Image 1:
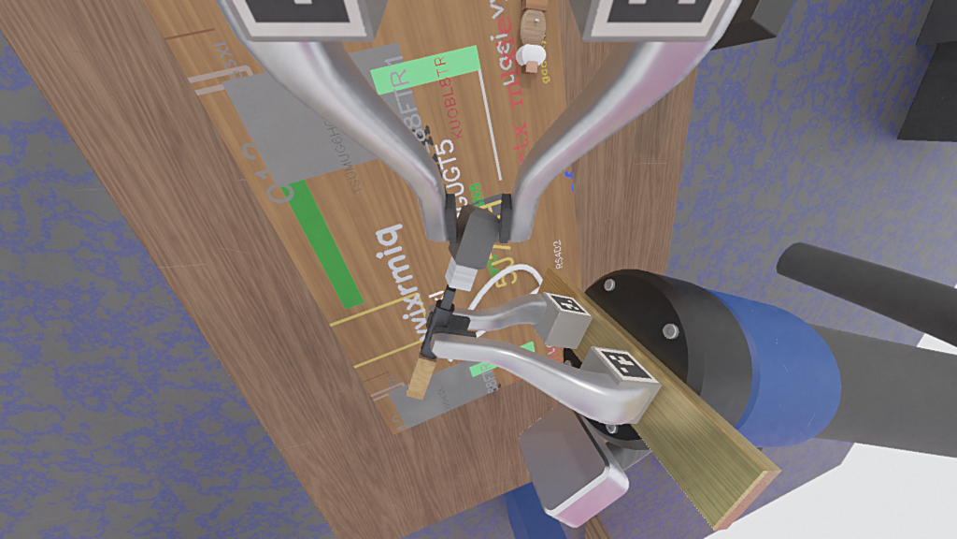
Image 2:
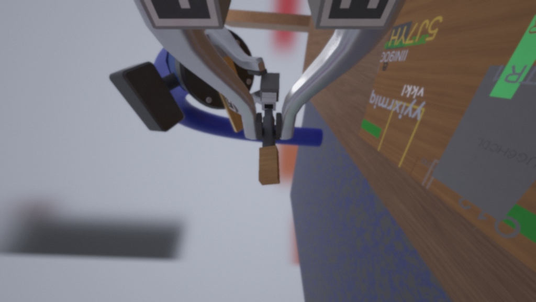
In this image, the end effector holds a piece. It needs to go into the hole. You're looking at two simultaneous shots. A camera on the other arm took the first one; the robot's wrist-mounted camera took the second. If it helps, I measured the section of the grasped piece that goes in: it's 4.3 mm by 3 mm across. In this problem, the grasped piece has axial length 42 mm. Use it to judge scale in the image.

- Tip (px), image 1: (451, 288)
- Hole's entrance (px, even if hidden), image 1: (457, 283)
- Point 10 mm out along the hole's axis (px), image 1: (447, 311)
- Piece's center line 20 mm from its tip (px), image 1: (433, 340)
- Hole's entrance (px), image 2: (268, 106)
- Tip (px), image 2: (268, 110)
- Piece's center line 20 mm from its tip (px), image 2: (269, 140)
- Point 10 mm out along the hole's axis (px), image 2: (267, 120)
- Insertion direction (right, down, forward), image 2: [0.05, -0.86, 0.51]
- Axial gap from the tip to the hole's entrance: 1.9 mm
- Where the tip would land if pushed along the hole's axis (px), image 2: (268, 108)
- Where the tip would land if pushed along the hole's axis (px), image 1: (453, 282)
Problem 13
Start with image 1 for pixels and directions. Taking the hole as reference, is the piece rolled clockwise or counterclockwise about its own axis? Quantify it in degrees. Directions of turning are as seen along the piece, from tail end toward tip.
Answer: Unclear from this view: probably between 11° clockwise and 21° counterclockwise. I'd look again from closer, or from another side.
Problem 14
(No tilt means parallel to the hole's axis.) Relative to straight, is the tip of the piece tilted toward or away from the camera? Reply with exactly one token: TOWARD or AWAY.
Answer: TOWARD
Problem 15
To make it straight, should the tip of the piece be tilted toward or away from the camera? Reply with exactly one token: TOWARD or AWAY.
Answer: AWAY
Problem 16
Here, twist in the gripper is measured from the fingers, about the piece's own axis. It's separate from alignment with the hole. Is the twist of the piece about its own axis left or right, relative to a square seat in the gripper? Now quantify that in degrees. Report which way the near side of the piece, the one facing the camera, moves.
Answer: Can't tell exactly from this view: somewhere between 41° left and 10° left. I'd look again from closer, or from another side.
